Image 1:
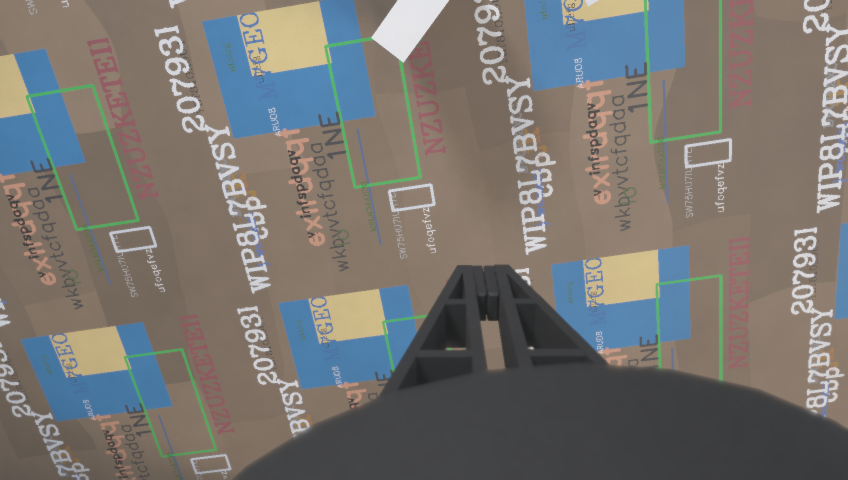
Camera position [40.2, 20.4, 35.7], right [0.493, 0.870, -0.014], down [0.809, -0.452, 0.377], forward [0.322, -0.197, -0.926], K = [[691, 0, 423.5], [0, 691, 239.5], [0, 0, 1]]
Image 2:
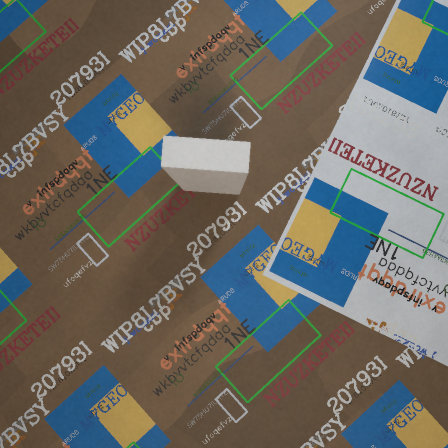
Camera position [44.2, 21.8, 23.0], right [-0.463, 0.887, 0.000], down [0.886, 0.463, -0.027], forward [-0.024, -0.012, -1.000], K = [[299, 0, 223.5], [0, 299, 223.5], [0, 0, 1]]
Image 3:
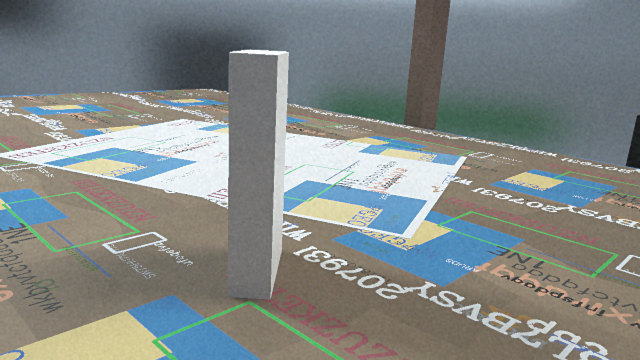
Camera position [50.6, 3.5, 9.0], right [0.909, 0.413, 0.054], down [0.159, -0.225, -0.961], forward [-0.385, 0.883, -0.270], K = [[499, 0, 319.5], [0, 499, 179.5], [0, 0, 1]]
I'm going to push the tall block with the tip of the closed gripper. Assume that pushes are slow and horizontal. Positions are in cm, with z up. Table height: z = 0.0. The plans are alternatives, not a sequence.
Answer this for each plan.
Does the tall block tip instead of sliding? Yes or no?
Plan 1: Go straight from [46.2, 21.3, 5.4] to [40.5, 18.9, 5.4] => Yes
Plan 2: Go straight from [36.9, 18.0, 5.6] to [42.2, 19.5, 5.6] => Yes
